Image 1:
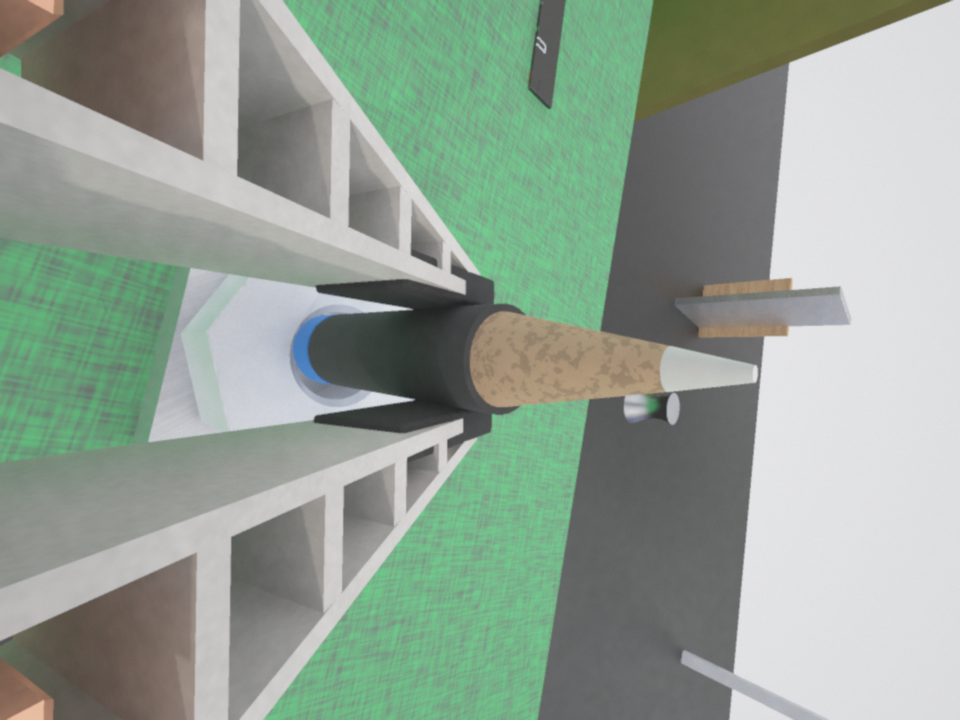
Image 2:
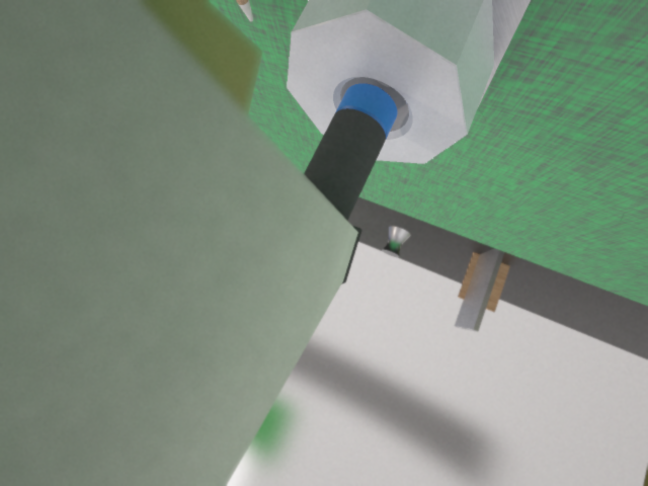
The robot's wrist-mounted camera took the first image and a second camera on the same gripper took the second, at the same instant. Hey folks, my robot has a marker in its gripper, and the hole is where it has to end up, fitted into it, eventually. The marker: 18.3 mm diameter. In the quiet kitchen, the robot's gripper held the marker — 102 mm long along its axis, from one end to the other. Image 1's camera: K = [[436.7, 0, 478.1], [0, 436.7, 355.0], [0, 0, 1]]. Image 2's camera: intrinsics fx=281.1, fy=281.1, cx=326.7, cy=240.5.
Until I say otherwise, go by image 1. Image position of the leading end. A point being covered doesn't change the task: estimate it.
(325,348)
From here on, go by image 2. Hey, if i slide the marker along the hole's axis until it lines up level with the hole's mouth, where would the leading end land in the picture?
(373,100)
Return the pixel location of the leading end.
(371,104)
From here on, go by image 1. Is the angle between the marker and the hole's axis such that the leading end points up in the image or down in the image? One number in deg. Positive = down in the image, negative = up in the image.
-1
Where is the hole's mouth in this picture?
(341,355)
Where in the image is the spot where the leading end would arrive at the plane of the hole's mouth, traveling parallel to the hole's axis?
(322,348)
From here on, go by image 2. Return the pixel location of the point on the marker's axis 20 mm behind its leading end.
(346,155)
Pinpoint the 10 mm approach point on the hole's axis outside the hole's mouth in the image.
(360,136)
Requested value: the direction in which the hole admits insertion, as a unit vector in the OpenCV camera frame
[0.41, -0.90, 0.17]
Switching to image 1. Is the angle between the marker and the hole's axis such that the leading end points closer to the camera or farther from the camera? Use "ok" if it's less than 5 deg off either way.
ok
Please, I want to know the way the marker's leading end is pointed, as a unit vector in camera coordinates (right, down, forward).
[-0.70, -0.04, 0.72]
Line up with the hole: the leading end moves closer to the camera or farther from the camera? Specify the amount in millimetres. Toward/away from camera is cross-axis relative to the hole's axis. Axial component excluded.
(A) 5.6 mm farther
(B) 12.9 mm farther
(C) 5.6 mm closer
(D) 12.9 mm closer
A
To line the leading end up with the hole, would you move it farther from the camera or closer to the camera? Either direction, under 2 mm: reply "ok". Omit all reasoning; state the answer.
farther
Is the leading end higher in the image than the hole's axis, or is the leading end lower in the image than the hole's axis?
higher
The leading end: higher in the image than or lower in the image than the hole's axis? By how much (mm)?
1.8 mm higher
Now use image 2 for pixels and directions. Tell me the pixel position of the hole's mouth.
(371,112)
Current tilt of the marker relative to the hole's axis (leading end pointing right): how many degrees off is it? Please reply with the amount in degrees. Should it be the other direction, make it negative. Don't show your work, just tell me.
1
